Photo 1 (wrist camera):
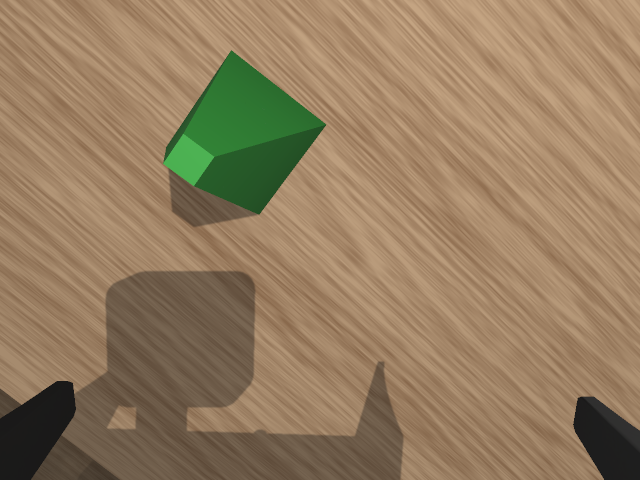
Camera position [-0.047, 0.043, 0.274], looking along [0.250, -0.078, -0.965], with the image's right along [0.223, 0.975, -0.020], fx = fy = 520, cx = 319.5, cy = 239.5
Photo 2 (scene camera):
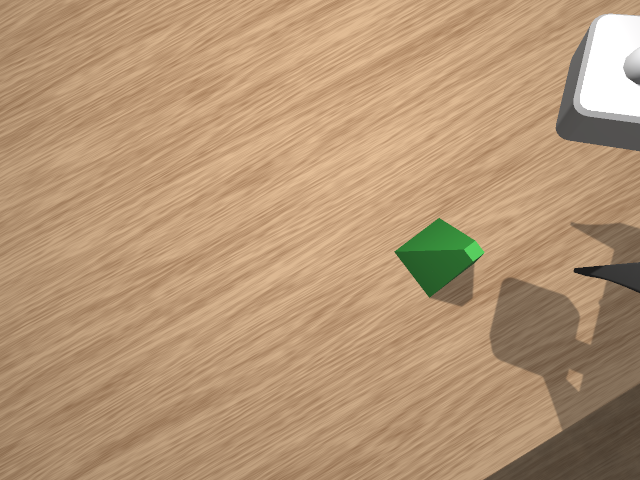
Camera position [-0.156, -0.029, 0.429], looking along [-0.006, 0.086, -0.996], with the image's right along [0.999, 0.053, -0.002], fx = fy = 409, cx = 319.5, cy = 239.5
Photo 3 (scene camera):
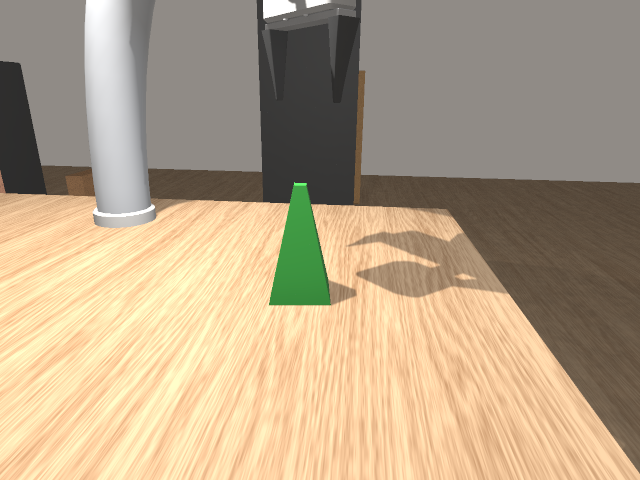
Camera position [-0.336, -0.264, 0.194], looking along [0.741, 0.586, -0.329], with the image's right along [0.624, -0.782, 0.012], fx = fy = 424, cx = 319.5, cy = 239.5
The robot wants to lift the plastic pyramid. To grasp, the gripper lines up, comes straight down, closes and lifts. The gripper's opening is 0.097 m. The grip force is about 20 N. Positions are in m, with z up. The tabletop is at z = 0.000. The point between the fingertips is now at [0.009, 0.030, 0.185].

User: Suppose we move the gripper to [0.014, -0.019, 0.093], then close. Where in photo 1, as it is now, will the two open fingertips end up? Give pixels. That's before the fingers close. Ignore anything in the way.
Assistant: [75, 296] and [332, 303]

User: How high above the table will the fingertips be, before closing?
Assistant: 0.093 m

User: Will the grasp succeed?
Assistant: No

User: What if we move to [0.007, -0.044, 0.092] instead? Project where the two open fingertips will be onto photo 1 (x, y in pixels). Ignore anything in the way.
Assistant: [7, 292] and [262, 299]
